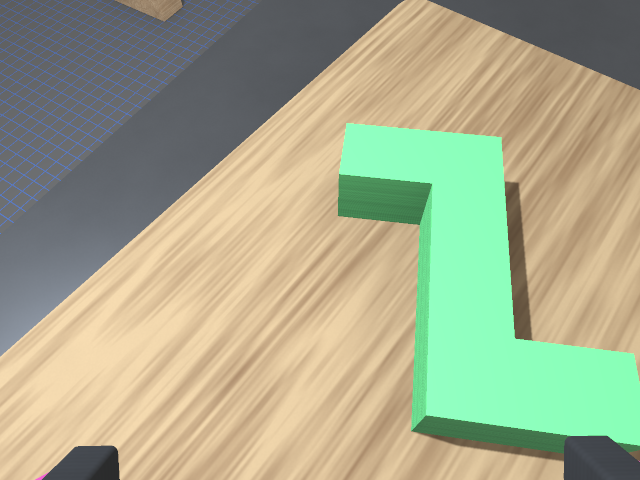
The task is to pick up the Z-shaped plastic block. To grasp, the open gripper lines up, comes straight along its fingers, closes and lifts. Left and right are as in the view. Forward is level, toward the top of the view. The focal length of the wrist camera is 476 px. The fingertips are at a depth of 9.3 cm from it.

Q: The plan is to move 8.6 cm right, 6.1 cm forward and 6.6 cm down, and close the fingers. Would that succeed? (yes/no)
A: no

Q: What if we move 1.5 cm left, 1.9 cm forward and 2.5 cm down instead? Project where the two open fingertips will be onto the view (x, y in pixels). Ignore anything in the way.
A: [115, 397] and [445, 390]

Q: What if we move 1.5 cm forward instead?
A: [134, 392] and [544, 383]
